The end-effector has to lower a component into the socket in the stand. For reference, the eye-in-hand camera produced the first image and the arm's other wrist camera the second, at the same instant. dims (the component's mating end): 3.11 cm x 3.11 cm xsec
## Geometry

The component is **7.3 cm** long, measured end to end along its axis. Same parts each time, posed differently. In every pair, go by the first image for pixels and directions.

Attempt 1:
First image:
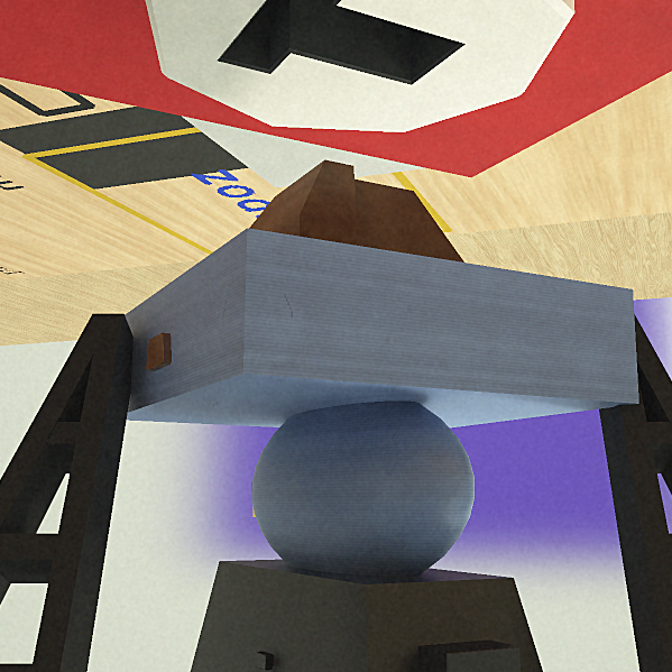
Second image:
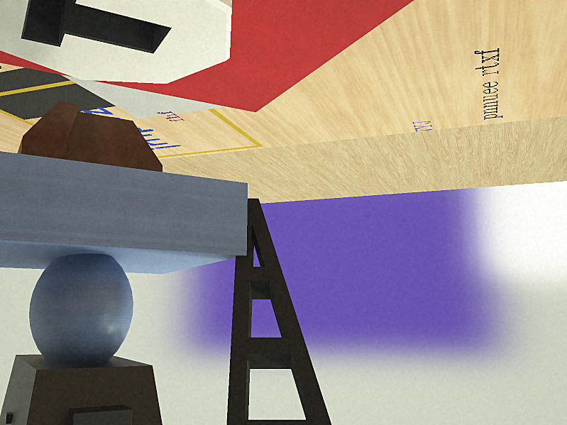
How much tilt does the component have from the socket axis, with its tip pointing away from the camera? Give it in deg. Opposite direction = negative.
0
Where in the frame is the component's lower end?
[350, 189]

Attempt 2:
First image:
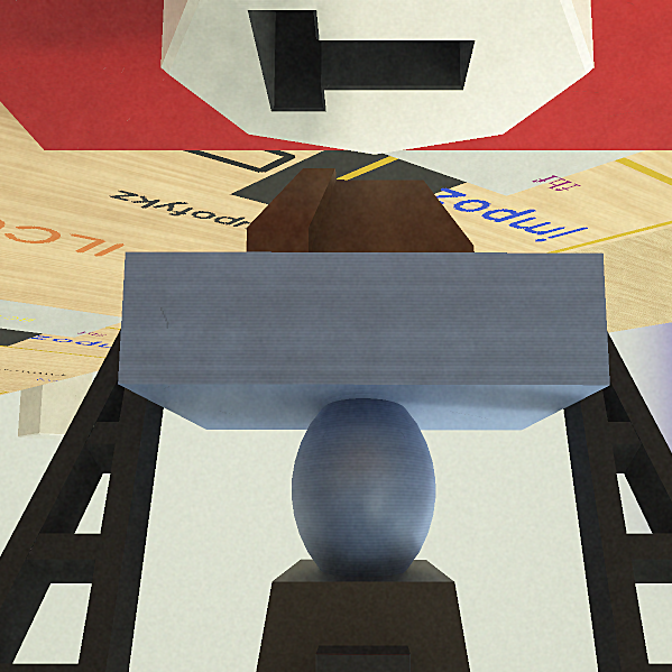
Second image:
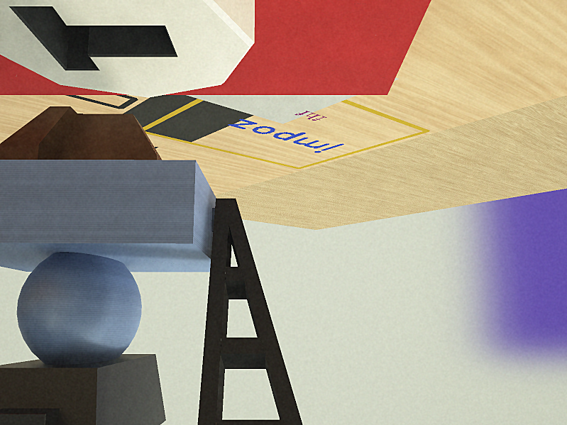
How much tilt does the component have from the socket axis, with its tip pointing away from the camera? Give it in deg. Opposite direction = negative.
0
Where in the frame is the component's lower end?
[364, 189]

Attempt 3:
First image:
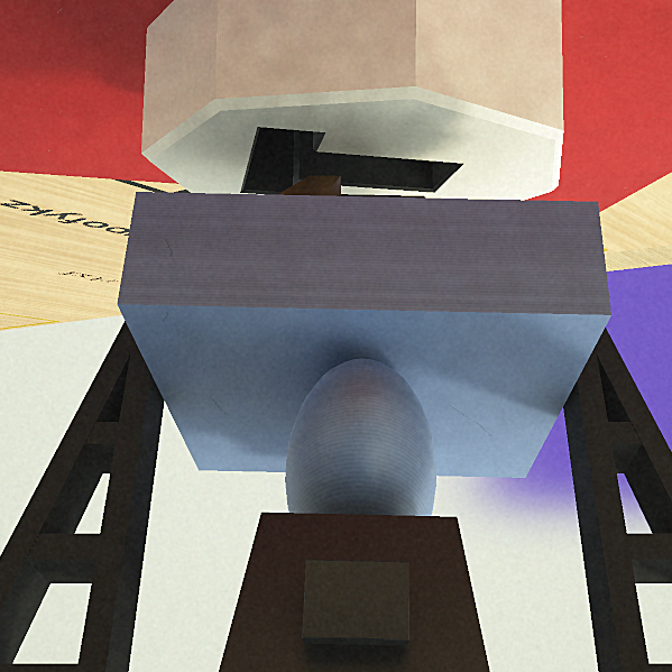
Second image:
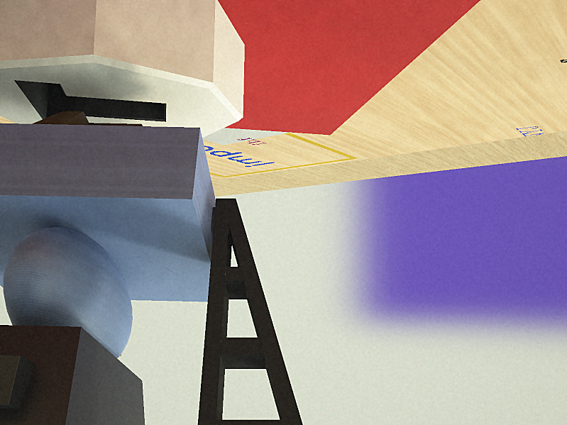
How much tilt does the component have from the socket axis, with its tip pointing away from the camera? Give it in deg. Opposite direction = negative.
20
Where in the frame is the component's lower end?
[367, 210]

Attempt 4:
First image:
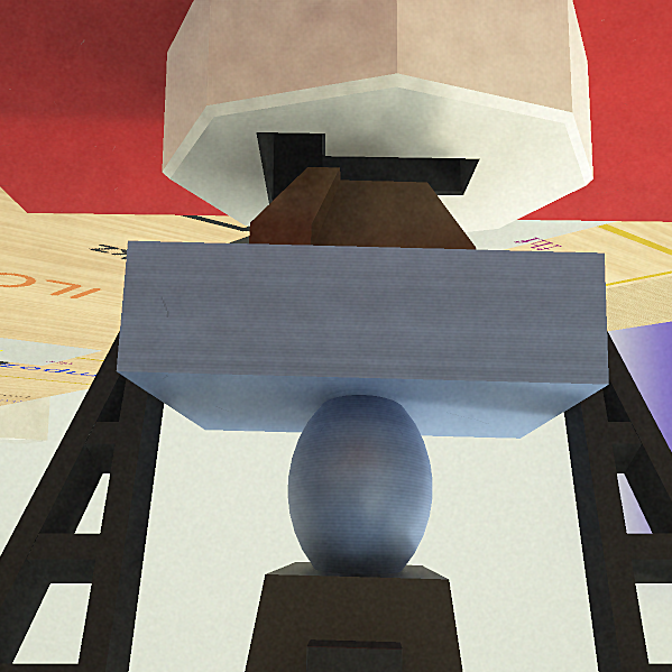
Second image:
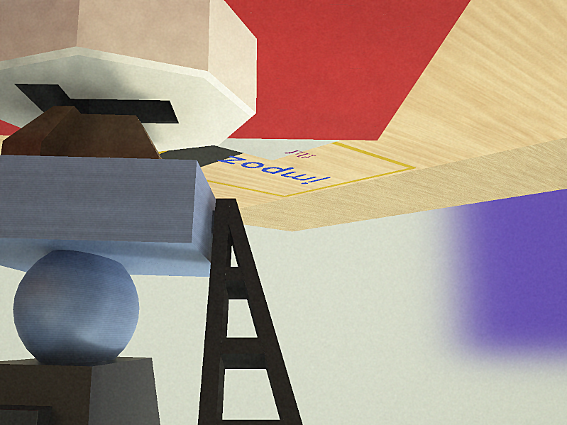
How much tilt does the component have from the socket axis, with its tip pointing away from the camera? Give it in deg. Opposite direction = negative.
2
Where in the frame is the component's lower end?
[368, 191]

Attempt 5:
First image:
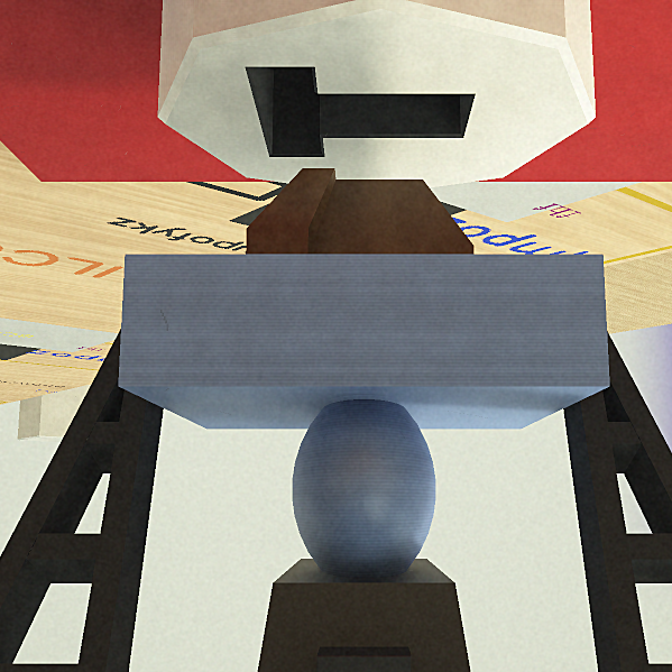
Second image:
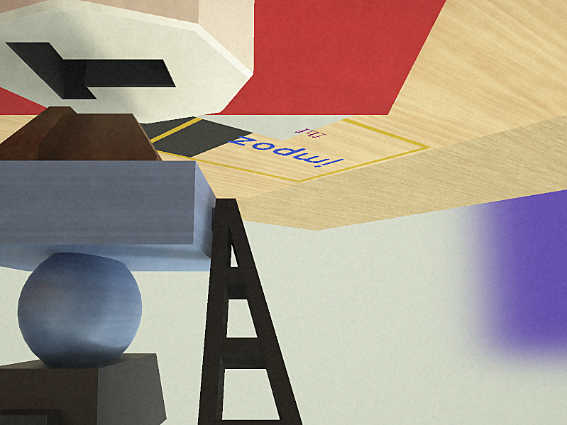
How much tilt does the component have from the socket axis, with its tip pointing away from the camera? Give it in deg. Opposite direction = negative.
0
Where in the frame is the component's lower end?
[363, 189]
